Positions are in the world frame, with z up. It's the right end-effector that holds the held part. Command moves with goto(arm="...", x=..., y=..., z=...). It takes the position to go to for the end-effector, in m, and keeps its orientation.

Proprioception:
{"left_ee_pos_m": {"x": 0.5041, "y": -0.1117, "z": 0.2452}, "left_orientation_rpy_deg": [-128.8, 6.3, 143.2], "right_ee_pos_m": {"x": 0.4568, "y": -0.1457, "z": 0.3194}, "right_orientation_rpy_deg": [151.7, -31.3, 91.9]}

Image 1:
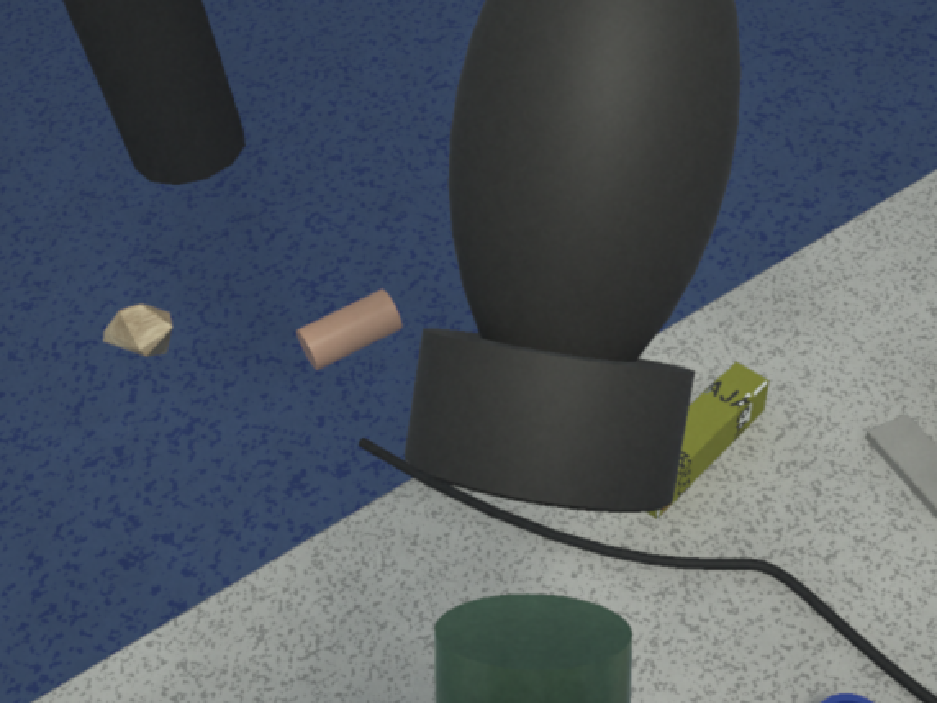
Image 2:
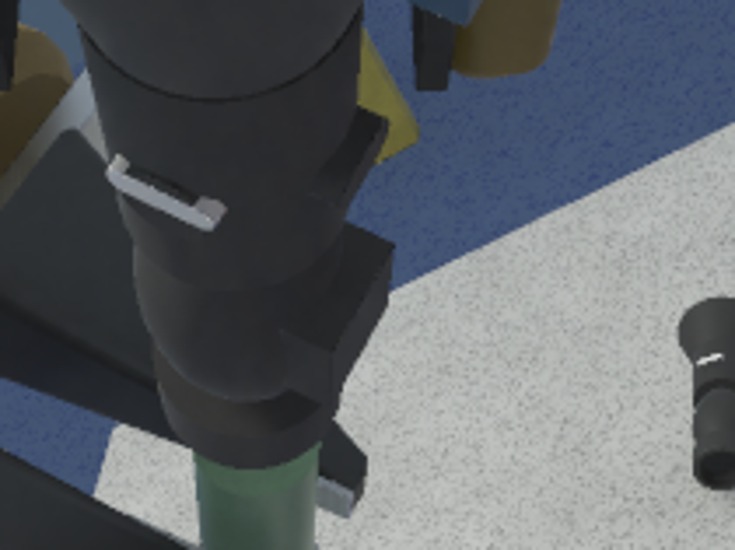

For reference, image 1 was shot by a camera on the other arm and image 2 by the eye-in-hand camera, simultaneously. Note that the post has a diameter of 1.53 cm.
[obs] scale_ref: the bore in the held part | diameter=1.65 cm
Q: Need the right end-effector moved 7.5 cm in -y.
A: goto(arm="right", x=0.4568, y=-0.2207, z=0.3194)
